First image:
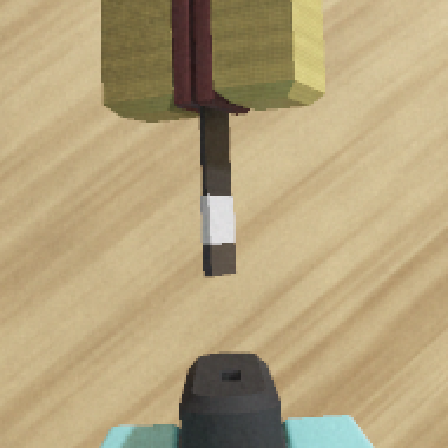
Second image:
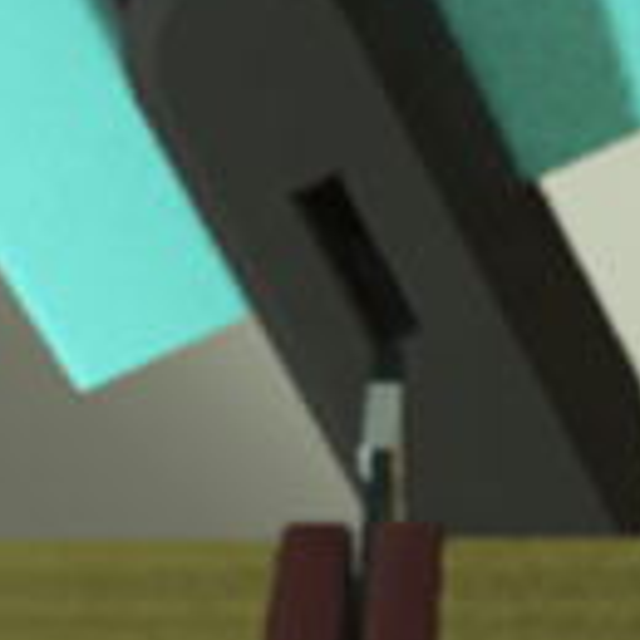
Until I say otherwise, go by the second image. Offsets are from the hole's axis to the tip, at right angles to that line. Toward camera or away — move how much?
2 mm toward the camera.

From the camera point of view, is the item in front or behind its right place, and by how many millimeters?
Behind, 2 mm

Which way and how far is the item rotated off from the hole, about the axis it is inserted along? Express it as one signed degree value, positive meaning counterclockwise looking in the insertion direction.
-26°

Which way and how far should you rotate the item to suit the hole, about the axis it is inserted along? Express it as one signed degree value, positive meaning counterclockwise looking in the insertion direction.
+26°

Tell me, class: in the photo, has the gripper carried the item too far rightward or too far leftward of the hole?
It has carried it too far rightward.

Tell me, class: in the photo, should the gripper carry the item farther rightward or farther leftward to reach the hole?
It should carry it farther leftward.
